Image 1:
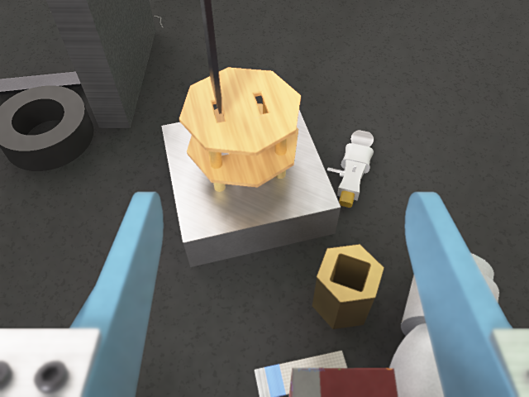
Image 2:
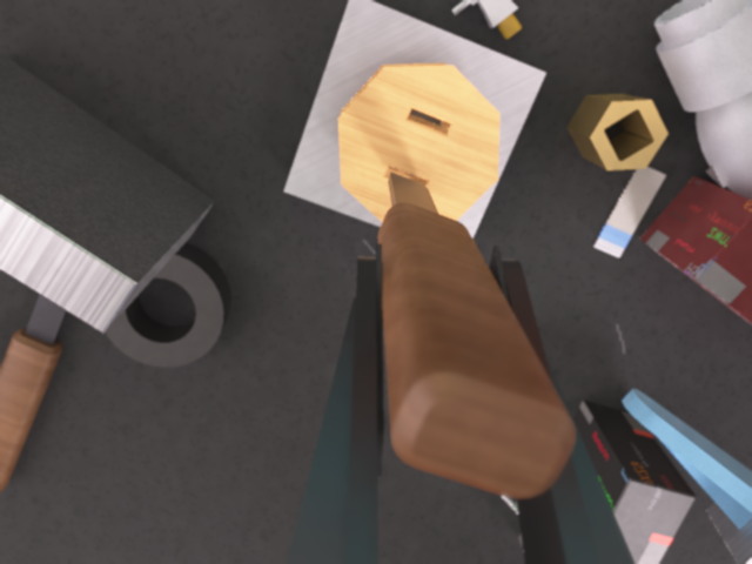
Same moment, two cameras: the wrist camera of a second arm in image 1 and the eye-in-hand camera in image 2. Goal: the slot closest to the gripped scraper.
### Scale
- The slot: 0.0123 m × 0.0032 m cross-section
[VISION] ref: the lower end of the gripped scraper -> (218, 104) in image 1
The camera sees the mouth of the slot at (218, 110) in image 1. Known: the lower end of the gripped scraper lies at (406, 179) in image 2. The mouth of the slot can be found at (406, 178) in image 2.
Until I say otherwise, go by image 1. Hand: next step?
It's lined up and straight, so slide it straight in.

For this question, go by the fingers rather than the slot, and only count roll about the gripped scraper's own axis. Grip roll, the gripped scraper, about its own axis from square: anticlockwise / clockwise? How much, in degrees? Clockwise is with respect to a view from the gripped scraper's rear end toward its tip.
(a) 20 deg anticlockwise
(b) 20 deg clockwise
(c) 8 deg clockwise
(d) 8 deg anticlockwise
b

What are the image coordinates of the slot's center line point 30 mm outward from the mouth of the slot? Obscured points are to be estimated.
(210, 48)

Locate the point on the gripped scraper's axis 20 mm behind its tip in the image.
(213, 64)

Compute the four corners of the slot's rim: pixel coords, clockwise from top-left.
(211, 101), (219, 99), (225, 120), (217, 122)

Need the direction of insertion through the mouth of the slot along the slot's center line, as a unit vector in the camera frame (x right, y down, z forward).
[0.01, 0.58, 0.81]

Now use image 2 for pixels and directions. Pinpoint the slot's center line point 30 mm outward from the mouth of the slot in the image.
(413, 201)

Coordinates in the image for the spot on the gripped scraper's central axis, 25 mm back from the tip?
(412, 198)

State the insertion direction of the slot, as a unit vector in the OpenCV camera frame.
[-0.02, -0.33, 0.94]

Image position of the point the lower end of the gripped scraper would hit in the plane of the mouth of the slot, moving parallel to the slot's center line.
(405, 177)

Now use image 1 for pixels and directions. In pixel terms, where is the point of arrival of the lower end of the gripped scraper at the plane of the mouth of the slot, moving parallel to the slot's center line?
(218, 110)

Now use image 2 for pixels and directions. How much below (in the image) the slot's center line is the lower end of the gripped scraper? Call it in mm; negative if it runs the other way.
-0.2

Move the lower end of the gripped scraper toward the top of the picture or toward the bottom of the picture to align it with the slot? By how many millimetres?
0.2 mm down
